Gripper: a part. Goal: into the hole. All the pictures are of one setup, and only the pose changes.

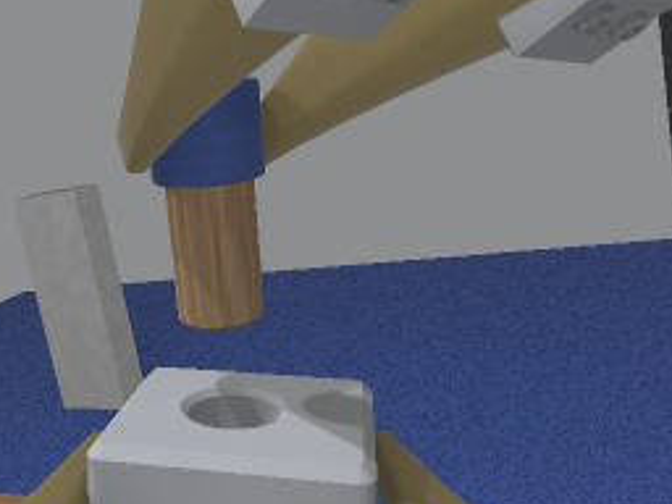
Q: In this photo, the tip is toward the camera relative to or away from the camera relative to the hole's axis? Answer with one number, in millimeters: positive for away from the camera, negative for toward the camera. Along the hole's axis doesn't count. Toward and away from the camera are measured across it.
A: 7.0
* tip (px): (221, 317)

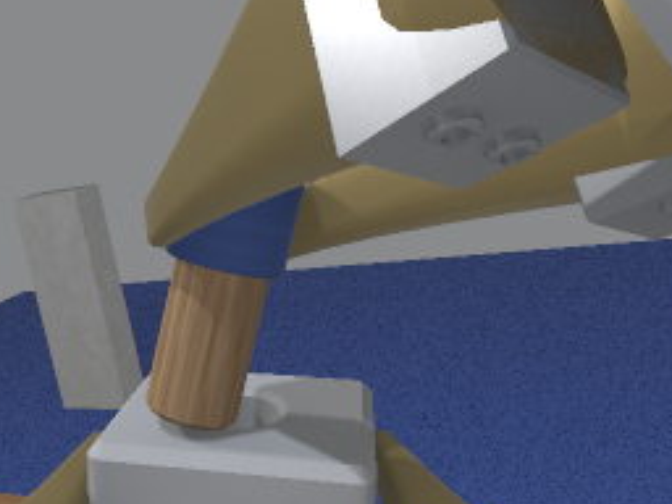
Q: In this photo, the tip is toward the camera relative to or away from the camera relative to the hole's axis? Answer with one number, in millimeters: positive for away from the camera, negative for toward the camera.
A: -7.0
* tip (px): (190, 412)
